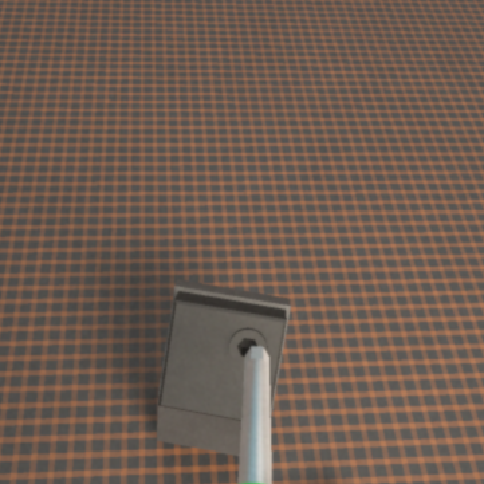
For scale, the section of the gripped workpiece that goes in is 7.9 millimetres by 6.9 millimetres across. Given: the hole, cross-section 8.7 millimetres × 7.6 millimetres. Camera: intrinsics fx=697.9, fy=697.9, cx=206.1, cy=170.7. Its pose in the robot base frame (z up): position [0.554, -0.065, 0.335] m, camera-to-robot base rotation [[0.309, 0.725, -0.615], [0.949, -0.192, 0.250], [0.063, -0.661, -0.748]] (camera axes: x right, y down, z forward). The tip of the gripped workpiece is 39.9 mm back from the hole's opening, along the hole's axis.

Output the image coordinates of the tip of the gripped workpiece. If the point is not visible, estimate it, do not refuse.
(257, 355)
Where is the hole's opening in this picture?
(248, 347)
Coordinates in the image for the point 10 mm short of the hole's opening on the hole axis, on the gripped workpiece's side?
(247, 357)
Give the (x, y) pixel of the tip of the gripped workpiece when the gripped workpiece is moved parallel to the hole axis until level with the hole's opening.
(258, 316)
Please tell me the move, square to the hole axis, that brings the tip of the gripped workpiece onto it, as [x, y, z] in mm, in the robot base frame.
[6.9, -5.6, -10.1]
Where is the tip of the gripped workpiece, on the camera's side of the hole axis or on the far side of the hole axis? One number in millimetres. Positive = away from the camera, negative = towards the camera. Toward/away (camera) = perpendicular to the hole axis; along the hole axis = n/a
-13.0
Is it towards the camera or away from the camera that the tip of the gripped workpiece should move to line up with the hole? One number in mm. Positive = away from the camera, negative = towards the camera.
13.0
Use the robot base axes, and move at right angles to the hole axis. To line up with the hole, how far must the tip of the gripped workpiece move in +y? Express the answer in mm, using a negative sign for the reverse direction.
-5.6
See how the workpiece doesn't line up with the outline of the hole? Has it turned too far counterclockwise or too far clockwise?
counterclockwise
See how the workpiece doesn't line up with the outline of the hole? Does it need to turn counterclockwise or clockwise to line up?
clockwise
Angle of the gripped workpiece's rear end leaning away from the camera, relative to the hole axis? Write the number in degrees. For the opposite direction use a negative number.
3
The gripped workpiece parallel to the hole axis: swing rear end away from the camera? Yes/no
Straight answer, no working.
No
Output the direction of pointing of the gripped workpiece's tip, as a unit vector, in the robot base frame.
[-0.71, 0.36, -0.61]
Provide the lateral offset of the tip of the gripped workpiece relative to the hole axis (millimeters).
13.5 mm
